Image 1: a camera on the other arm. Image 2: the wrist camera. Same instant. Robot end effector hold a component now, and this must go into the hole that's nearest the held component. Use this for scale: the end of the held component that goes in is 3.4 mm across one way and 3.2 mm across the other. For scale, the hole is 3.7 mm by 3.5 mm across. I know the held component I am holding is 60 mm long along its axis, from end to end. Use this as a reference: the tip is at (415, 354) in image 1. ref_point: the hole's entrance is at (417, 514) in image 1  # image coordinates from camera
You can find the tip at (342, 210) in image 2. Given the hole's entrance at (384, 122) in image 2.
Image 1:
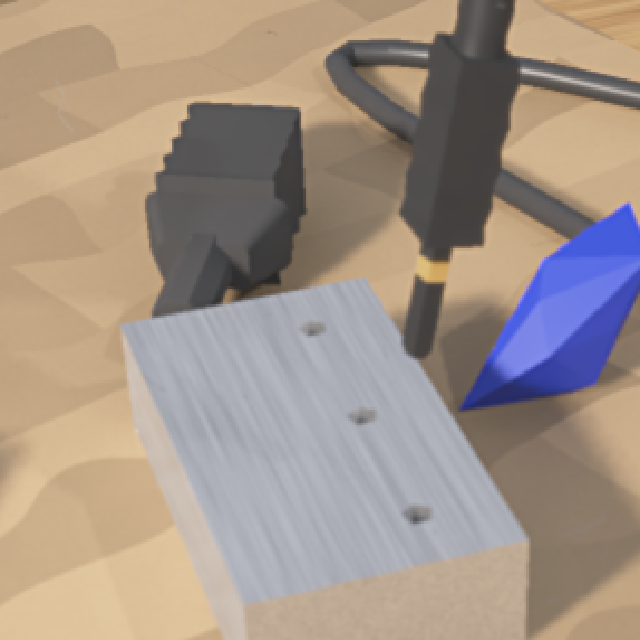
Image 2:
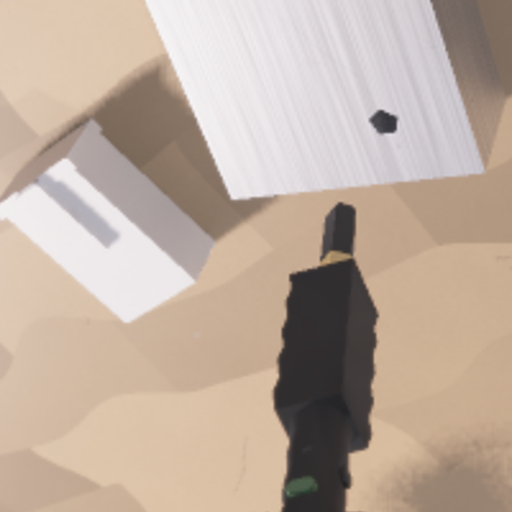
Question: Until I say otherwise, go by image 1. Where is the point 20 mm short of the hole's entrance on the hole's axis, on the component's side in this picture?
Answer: (416, 362)
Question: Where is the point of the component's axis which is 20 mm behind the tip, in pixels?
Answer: (451, 176)
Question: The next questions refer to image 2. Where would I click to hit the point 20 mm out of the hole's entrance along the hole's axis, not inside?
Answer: (341, 230)
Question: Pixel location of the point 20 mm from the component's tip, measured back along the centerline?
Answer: (330, 333)
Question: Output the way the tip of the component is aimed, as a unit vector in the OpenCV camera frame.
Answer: [-0.02, -0.52, 0.85]
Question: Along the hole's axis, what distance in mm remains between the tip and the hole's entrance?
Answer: 19.5 mm
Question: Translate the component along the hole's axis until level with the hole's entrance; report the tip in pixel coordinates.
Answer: (384, 106)
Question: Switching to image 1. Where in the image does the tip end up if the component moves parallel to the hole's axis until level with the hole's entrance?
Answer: (417, 501)
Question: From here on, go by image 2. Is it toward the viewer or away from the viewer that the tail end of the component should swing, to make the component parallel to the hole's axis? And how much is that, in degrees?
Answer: 7.5° away
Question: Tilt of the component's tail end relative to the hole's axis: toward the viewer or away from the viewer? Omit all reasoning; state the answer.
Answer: toward
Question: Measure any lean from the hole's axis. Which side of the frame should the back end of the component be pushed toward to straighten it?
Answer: Left
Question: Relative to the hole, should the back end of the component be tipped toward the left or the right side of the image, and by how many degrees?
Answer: Toward the left side, 9.4 degrees
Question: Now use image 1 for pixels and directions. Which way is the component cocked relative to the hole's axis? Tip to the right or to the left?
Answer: left
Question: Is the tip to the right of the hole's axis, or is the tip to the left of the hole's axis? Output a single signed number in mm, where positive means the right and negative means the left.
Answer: 0.0
